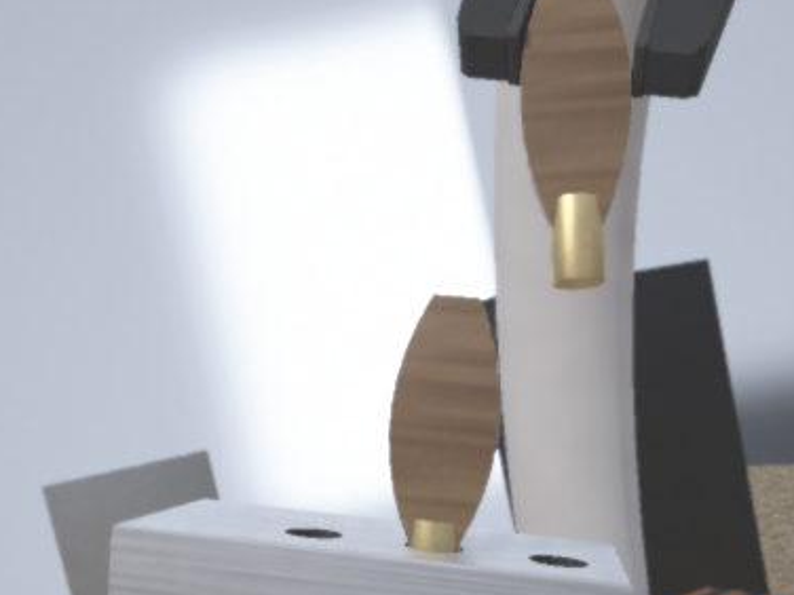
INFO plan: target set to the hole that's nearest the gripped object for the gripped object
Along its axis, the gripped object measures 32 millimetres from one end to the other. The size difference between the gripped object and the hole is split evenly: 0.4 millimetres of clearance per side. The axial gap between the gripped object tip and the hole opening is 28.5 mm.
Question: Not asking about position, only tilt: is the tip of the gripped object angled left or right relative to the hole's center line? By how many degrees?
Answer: Right, 7 deg

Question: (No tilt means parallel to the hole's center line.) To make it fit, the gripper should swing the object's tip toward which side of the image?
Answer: Left

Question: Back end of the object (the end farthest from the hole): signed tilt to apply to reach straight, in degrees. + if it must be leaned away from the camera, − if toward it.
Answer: -4°

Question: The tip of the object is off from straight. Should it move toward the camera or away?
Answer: away
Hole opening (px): (558, 561)
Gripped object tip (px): (578, 284)
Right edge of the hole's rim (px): (588, 564)
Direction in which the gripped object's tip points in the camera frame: [0.02, 1.00, 0.01]
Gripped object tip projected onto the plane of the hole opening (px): (549, 555)
